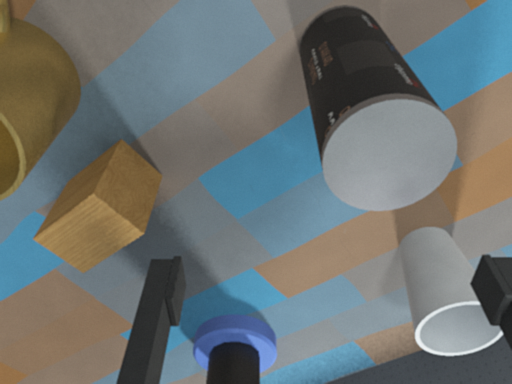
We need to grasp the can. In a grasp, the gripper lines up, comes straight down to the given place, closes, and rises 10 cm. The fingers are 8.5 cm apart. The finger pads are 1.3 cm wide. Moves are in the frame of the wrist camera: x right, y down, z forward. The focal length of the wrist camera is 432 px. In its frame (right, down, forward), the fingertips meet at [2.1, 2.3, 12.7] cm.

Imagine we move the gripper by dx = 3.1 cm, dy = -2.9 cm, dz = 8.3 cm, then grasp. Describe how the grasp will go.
It slips out as the fingers close.

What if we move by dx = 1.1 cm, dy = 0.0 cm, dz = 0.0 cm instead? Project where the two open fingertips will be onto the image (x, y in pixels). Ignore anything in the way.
[219, 270] and [511, 268]

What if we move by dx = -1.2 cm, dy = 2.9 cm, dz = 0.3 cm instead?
[146, 363] and [429, 363]

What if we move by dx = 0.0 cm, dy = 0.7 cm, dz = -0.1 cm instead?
[183, 295] and [477, 294]
